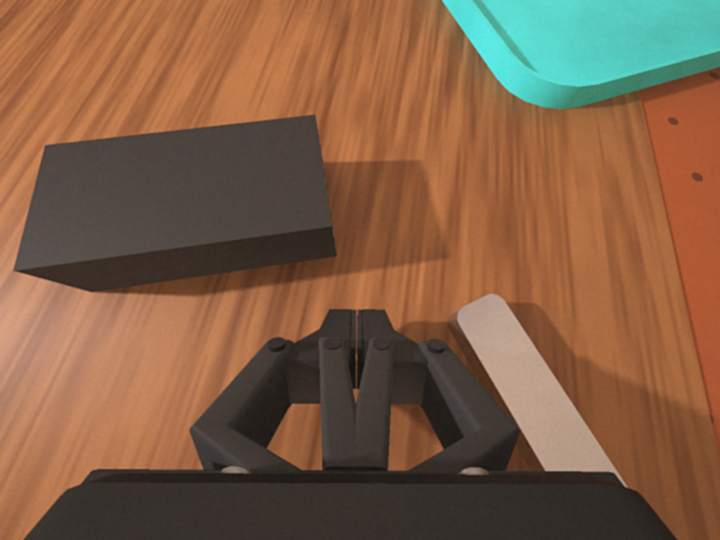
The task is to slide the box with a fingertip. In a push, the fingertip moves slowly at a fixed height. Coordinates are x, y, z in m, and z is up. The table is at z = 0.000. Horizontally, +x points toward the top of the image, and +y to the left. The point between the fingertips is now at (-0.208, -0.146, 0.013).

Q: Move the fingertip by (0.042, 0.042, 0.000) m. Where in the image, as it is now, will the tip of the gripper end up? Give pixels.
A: (253, 223)

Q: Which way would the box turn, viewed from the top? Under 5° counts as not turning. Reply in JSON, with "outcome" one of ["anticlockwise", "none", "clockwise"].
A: {"outcome": "anticlockwise"}

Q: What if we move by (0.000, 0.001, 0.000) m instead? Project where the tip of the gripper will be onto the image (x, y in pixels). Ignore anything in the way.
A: (354, 328)

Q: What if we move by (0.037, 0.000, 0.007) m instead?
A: (357, 226)
